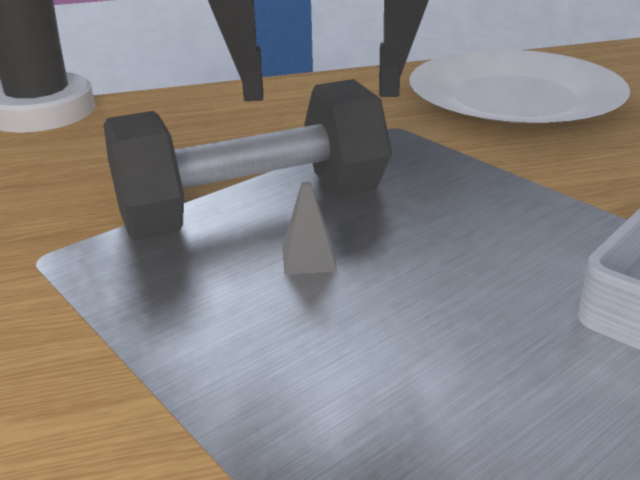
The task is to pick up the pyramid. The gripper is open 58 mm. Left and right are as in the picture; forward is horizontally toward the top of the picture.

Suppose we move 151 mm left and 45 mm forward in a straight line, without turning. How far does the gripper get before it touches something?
All the way
